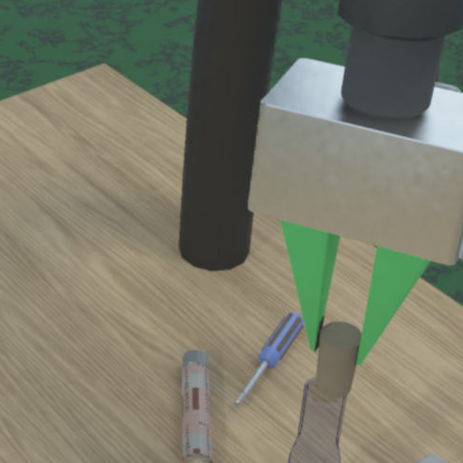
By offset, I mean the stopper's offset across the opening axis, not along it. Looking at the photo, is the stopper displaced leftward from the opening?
No
